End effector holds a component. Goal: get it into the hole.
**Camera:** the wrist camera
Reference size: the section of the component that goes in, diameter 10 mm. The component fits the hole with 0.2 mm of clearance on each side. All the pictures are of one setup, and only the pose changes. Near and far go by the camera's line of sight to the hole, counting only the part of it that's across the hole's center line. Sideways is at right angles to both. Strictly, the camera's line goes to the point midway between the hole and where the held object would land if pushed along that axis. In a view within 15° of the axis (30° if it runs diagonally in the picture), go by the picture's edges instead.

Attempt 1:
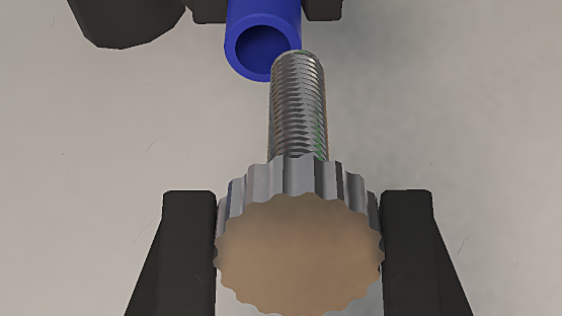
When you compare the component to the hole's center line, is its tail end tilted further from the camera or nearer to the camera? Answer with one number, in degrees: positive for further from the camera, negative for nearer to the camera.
-3
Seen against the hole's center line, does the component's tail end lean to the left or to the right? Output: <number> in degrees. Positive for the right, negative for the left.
0
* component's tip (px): [297, 72]
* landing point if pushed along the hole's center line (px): [297, 50]

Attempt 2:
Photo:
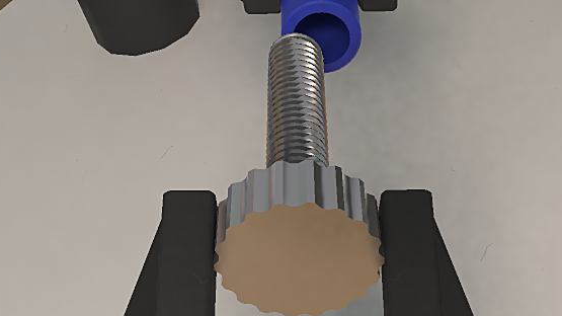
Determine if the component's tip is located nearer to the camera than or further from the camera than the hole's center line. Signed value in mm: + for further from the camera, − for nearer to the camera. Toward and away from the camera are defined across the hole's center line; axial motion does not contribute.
+1
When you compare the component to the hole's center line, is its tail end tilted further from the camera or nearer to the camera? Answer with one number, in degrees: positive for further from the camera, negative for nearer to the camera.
+3
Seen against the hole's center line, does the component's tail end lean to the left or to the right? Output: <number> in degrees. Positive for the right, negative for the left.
0
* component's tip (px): [295, 55]
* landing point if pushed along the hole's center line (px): [295, 46]

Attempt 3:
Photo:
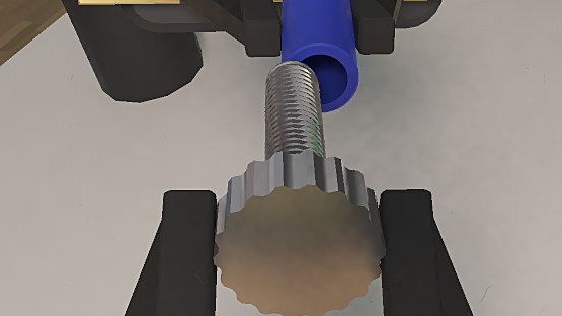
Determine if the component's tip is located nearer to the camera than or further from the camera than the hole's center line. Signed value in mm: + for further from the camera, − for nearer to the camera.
0
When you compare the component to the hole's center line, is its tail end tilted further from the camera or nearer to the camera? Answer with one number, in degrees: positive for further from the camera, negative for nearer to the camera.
-2
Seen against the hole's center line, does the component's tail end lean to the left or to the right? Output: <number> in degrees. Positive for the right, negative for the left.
+1
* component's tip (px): [292, 84]
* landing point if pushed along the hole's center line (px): [292, 78]

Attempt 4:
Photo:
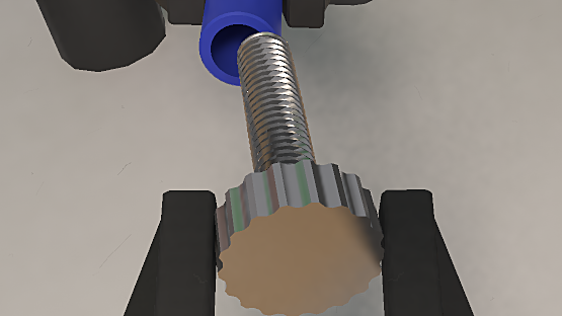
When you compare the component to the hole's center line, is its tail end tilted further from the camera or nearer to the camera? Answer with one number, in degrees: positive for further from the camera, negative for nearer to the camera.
+5
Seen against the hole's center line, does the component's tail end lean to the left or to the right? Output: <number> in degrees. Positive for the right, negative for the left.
+8
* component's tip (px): [263, 54]
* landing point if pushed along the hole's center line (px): [264, 52]

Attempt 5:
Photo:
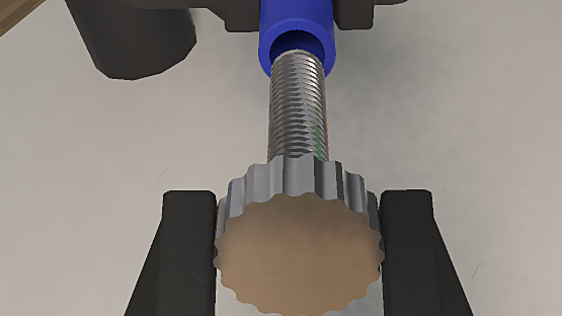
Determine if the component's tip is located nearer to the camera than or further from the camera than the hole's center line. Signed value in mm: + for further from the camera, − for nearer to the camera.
0
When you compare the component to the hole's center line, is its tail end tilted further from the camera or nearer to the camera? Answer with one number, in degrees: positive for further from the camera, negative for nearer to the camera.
0
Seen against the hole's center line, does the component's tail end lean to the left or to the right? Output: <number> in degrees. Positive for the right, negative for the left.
0
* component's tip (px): [297, 72]
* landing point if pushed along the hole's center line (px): [297, 55]

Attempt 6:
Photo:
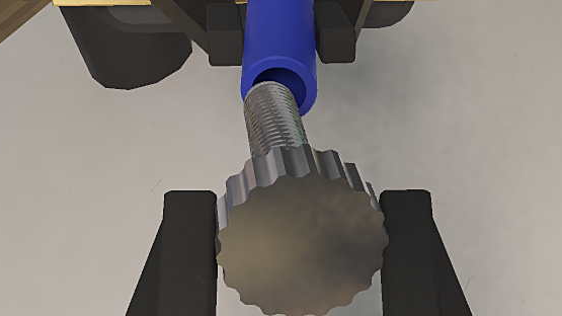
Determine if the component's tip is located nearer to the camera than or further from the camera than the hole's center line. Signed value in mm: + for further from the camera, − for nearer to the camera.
0
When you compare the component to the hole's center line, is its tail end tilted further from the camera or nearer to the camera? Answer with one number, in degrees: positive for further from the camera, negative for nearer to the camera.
-10
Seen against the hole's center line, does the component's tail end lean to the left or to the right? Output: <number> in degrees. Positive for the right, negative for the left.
+6
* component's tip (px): [269, 105]
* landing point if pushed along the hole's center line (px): [269, 92]

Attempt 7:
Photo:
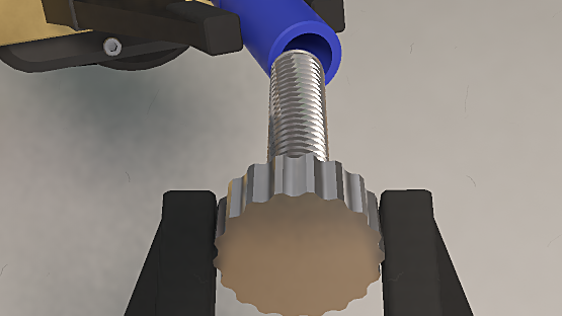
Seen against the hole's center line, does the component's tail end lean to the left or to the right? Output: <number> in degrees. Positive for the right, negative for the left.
-19
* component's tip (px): [297, 72]
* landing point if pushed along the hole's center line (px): [292, 66]

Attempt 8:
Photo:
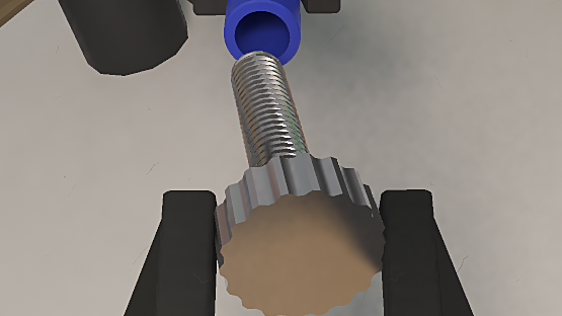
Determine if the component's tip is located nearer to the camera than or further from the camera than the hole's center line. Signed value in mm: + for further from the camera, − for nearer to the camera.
+1
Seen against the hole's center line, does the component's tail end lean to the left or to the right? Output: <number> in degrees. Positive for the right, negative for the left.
+9
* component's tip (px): [257, 74]
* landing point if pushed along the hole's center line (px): [258, 43]
